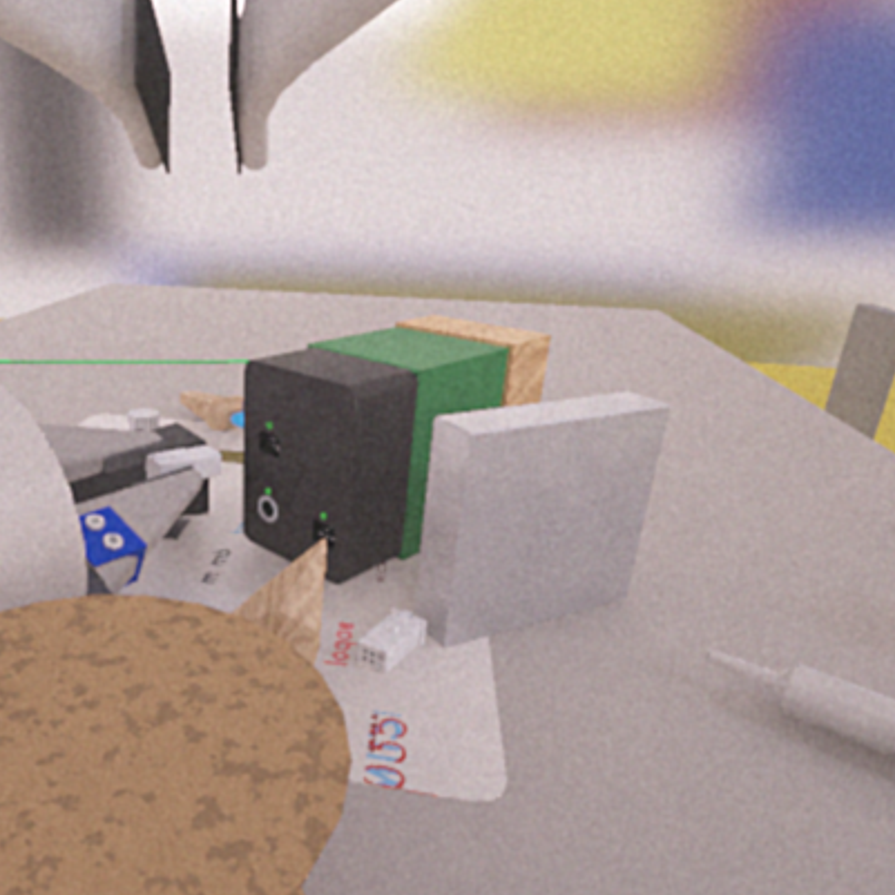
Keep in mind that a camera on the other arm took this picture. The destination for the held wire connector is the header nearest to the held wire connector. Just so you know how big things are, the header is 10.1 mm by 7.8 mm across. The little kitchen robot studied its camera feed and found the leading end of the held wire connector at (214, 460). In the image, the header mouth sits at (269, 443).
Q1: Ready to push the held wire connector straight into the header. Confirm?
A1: Not yet. Tilt the held wire connector's back end 5 deg down in the image and 11 deg closer to the camera, pivoting on its tip. Then guide it straight in.

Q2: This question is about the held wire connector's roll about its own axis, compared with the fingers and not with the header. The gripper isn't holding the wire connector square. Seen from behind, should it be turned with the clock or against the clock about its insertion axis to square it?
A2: It should be turned with the clock.

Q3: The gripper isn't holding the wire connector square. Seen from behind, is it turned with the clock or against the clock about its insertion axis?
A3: It's turned against the clock.
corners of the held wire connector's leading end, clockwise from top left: (207, 445), (221, 453), (221, 475), (207, 466)
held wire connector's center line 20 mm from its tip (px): (157, 471)
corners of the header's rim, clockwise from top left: (259, 429), (279, 436), (279, 458), (259, 450)
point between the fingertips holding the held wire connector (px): (176, 459)
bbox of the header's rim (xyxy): [259, 429, 279, 458]
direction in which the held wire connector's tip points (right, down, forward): [0.86, -0.18, 0.48]
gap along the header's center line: 24.7 mm
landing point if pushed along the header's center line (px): (269, 443)
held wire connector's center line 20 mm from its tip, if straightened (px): (164, 475)
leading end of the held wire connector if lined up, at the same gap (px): (214, 460)
